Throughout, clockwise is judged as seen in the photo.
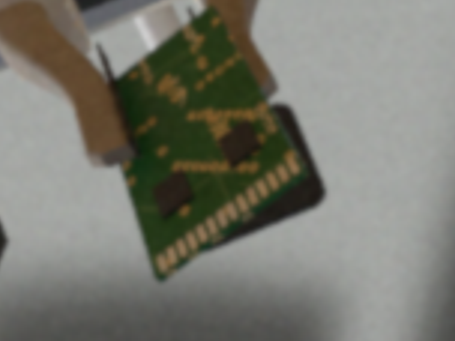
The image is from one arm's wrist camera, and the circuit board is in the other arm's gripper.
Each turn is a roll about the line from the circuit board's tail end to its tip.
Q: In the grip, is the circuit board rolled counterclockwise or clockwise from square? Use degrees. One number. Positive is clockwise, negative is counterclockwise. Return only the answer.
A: -18
